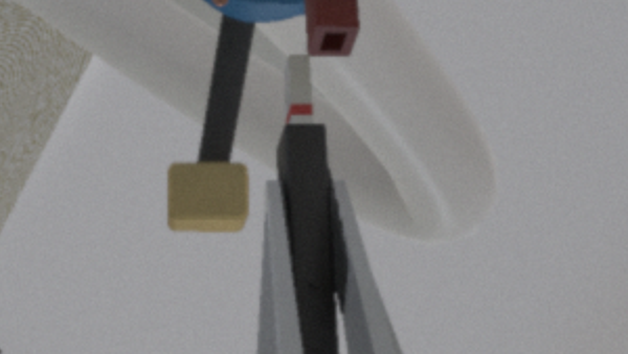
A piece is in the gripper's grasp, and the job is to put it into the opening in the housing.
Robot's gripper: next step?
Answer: Move the piece 7.3 mm right and 1.1 mm away from the camera. Then push it straight in.

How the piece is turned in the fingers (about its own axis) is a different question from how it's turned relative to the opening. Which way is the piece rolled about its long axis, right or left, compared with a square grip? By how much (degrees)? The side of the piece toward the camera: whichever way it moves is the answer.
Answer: Hard to tell from this view: probably between 3 deg left and 26 deg right. I'd look again from closer, or from another side.

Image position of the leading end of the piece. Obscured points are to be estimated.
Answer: (296, 62)

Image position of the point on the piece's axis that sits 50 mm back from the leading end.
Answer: (308, 313)

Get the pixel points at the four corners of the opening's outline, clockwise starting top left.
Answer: (324, 32), (347, 32), (341, 51), (319, 51)

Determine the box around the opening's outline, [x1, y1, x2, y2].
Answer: [319, 32, 347, 51]

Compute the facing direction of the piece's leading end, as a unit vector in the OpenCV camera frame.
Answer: [-0.01, -0.94, 0.34]

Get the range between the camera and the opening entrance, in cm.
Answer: 18.2 cm

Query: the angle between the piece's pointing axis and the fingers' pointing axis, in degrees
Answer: 33 deg

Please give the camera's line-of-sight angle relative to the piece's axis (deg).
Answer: 60 deg

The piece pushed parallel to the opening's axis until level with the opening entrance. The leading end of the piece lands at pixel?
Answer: (295, 42)

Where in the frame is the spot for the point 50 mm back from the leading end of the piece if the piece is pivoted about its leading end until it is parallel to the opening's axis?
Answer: (308, 313)
